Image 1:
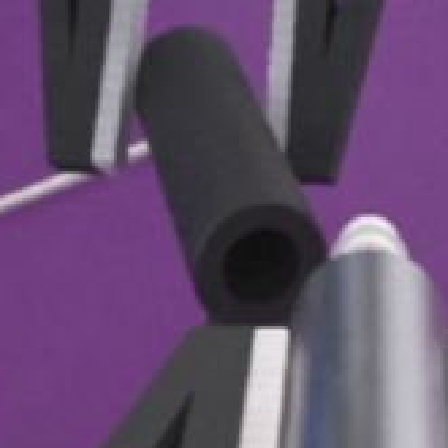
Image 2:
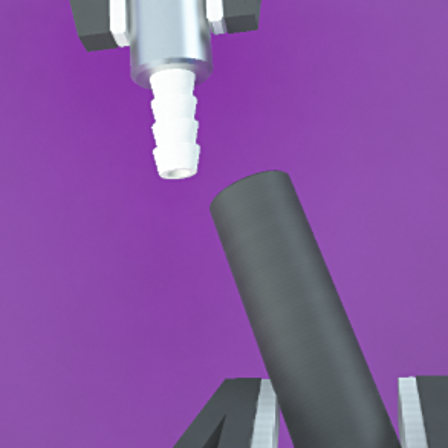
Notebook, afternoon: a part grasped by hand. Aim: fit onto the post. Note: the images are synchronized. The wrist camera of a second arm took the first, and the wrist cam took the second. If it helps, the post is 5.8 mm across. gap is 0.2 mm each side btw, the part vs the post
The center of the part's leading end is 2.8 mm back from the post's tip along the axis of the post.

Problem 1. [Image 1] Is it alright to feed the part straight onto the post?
Not yet. Tilt the part's back end 16 degrees right and 4 degrees farther from the camera, pivoting on its leading end. Shift the part 8.2 mm right and 3.3 mm closer to the camera. Then push it straight on.
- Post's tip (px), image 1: (369,246)
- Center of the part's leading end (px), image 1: (261,266)
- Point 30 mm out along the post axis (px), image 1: (369,113)
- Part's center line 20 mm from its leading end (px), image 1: (215,154)
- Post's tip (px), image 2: (178,173)
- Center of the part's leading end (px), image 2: (249,191)
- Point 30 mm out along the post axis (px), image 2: (193,441)
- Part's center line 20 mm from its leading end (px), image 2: (308,345)
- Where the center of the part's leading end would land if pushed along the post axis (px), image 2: (247,170)
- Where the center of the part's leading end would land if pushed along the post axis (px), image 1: (259,281)
